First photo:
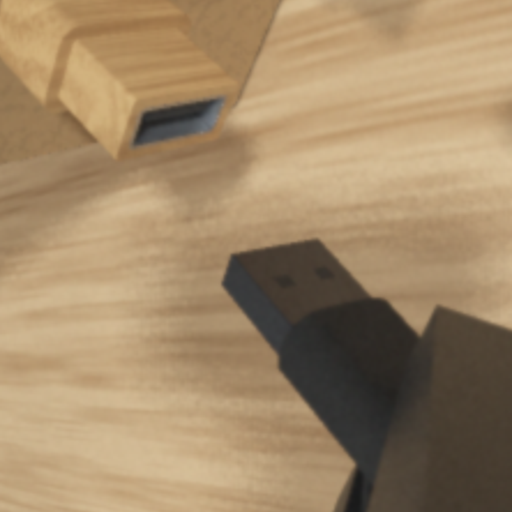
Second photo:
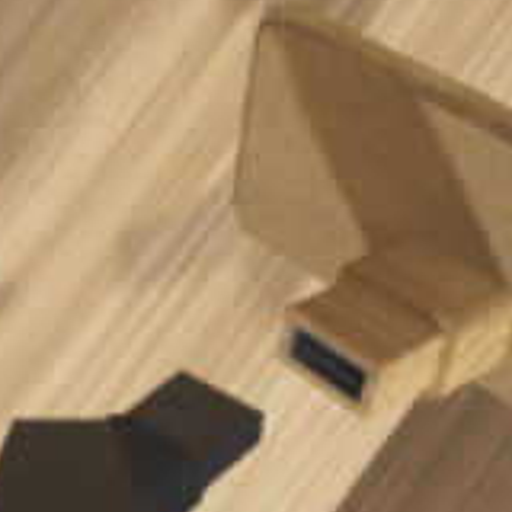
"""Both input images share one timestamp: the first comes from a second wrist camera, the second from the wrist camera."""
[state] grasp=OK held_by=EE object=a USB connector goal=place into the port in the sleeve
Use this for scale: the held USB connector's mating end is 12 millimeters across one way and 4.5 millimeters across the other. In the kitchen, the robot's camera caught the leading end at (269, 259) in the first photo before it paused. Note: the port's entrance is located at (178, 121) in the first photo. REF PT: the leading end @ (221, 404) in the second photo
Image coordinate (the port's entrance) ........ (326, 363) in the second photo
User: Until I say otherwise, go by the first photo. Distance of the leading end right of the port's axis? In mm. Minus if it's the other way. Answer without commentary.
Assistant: -3.7
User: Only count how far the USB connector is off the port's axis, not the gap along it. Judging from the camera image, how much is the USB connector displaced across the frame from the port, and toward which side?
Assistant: 3.7 mm toward the left
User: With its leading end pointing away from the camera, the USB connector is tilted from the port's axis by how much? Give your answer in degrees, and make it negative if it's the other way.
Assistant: 10
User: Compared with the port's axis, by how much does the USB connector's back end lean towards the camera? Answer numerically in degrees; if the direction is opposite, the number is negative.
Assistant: 10
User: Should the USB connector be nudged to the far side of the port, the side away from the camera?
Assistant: No
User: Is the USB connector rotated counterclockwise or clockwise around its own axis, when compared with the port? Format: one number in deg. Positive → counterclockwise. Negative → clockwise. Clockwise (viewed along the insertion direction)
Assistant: 1
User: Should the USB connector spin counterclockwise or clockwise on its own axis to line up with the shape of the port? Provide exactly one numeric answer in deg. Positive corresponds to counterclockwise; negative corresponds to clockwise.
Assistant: -1
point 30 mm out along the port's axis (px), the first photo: (346, 287)
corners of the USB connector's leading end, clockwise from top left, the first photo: (229, 252), (318, 236), (306, 267), (219, 284)
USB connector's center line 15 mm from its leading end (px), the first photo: (348, 351)
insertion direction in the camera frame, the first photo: [-0.69, -0.70, 0.21]
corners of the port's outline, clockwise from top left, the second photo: (293, 323), (367, 372), (359, 404), (287, 354)
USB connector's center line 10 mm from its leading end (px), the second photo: (167, 448)
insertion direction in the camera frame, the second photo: [0.77, -0.37, 0.52]
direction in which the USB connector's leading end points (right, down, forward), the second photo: [0.67, -0.50, 0.56]
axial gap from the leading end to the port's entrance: 20.8 mm
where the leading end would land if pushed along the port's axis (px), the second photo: (340, 345)
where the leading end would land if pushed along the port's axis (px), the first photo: (160, 147)
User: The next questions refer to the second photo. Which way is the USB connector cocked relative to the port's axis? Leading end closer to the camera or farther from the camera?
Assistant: farther
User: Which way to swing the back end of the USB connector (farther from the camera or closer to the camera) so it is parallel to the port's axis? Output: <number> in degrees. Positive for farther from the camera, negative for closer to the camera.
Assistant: 3
